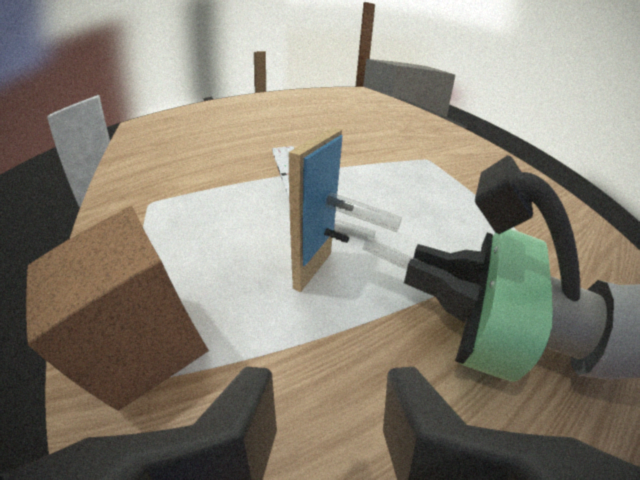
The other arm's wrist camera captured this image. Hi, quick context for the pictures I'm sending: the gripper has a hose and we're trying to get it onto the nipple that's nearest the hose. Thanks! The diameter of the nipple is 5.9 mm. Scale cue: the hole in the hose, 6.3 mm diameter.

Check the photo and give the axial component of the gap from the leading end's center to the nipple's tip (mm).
10.2 mm
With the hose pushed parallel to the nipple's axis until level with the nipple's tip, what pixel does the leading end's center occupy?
(352, 237)
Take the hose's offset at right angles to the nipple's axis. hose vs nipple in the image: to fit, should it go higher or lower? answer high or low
low
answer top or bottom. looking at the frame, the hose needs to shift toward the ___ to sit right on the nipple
bottom
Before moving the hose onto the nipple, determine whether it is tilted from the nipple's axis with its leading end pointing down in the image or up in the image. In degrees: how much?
up, 4°
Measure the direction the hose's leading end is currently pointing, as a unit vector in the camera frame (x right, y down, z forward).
[-0.90, -0.42, 0.14]
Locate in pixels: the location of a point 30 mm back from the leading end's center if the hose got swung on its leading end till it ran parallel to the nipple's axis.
(404, 257)
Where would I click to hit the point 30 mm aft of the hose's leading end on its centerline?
(402, 260)
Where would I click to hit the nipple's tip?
(348, 240)
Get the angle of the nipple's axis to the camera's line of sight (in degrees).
75°
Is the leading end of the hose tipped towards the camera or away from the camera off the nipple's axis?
towards
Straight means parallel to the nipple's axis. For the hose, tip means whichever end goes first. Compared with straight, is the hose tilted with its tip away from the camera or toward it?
It's tilted with its tip toward the camera.
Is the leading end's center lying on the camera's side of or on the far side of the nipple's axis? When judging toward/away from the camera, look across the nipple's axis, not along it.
far side
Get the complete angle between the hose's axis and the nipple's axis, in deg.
10°
